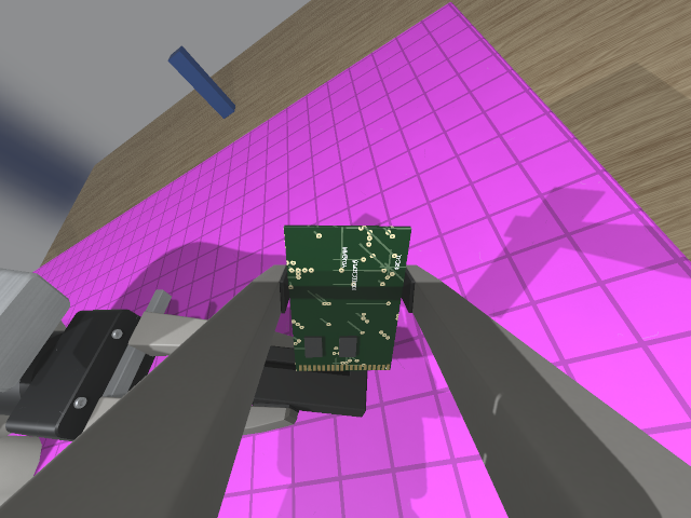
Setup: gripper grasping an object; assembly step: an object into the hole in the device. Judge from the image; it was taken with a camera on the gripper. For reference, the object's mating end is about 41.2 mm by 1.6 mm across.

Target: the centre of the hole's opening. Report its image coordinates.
(302, 366)
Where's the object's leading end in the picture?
(343, 369)
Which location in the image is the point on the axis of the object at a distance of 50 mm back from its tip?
(346, 276)
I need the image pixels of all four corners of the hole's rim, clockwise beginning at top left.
(254, 358), (350, 368), (349, 375), (252, 365)
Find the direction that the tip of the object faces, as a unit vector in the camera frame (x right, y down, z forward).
[-0.03, 0.85, 0.53]
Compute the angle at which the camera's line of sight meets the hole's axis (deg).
17°
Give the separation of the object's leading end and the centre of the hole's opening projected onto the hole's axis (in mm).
1 mm
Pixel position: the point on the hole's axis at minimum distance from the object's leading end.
(301, 366)
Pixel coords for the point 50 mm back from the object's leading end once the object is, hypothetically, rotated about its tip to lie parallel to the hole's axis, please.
(353, 322)
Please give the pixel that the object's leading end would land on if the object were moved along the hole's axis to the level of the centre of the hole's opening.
(343, 370)
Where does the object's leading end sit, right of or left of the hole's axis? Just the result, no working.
right
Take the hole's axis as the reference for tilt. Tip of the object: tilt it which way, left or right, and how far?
2° to the left
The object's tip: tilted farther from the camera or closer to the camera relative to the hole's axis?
closer
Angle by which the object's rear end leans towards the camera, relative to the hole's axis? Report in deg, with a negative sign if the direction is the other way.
-23
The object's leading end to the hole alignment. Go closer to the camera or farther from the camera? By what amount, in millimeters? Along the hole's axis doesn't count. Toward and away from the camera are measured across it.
farther, 1 mm
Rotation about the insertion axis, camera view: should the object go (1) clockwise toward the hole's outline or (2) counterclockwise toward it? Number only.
1
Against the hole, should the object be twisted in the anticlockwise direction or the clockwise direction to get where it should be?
clockwise
